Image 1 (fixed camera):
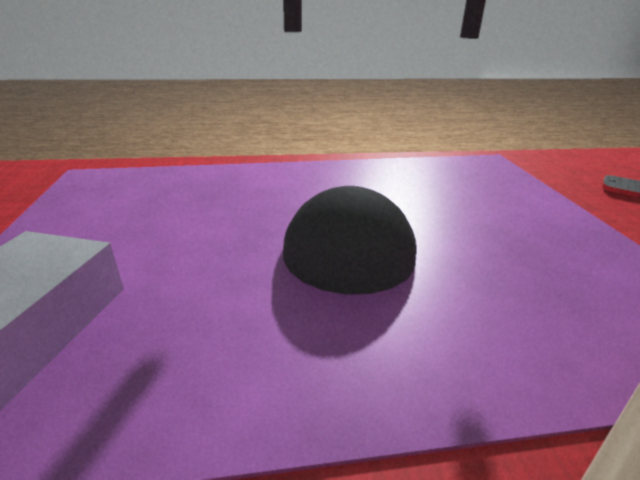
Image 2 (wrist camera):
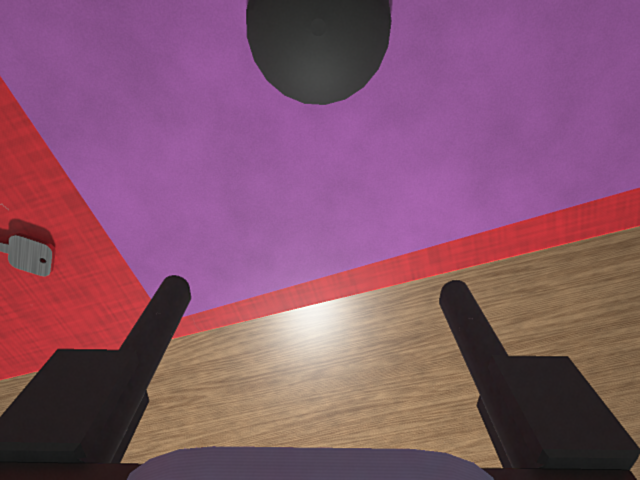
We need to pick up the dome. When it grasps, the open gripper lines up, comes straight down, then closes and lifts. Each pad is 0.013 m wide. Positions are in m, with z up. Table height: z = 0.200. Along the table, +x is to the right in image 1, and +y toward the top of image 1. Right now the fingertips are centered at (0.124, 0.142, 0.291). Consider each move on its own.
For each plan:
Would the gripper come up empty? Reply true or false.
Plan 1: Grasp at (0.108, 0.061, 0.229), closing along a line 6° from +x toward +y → true
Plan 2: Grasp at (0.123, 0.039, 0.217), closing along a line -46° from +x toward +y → true
